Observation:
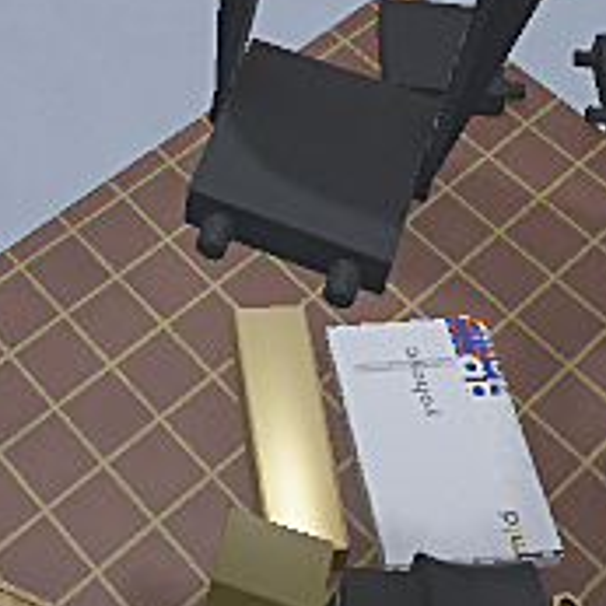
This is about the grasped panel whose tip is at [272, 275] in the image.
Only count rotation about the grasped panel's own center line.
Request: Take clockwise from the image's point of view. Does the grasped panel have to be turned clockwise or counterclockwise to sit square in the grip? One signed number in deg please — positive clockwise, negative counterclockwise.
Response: 1
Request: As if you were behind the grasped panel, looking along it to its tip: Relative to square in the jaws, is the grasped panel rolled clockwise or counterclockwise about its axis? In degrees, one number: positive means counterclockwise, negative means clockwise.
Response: -1
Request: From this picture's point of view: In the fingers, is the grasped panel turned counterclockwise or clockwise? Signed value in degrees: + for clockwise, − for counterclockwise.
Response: -1
